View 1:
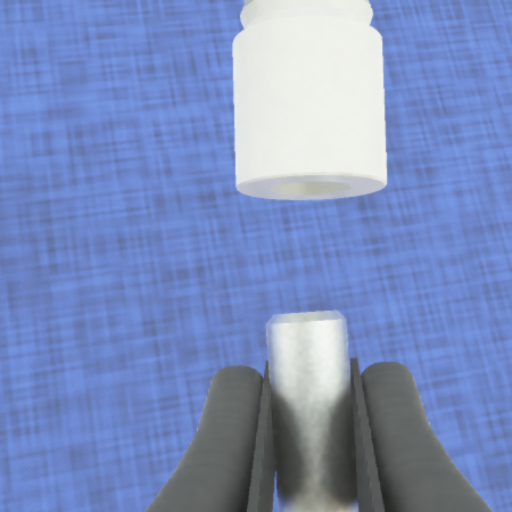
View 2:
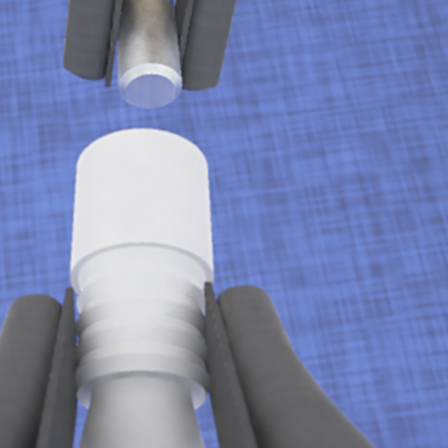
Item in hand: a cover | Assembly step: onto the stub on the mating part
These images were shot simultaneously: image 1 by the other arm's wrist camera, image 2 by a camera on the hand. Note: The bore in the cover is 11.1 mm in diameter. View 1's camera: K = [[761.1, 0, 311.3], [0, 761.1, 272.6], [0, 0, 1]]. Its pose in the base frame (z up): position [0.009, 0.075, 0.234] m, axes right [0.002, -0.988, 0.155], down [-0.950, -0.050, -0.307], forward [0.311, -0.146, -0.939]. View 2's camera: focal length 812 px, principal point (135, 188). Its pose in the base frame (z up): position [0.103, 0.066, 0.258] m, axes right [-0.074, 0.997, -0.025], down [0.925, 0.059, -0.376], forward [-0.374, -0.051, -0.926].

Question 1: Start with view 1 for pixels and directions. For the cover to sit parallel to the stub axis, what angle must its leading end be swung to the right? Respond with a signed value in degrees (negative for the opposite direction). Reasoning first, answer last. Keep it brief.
Leading end at (311, 188)
20 mm back along its center line: (307, 44)
If it were straight, that would be at (301, 44)
The difference has a component of 5.8 px to the right
At about 7.27 px/mm, that's 5.8 / 7.27 = 0.8 mm
Its back end leans asin(0.8 / 20) = 2° that way, so its leading end points to the left
Answer: 2

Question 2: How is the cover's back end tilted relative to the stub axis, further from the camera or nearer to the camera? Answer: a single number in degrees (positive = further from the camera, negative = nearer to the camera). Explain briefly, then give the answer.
If it were straight, the cover would be seen about 99° from end-on
It's seen about 100° from end-on
Its back end leans 100 - 99 = 1° further from the camera, so its leading end points nearer to the camera
Answer: 1

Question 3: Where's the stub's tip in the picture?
(305, 312)

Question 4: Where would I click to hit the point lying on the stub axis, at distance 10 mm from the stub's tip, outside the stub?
(300, 238)

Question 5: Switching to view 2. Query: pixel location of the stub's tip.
(150, 91)

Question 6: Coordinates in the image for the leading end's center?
(142, 170)

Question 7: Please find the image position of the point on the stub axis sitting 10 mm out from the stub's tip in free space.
(153, 136)

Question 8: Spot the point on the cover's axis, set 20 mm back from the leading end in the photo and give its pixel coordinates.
(141, 280)

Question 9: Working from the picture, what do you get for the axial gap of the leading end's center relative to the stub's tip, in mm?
16.7 mm

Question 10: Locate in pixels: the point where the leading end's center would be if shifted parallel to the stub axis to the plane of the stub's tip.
(138, 92)

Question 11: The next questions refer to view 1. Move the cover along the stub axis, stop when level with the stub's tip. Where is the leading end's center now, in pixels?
(320, 311)
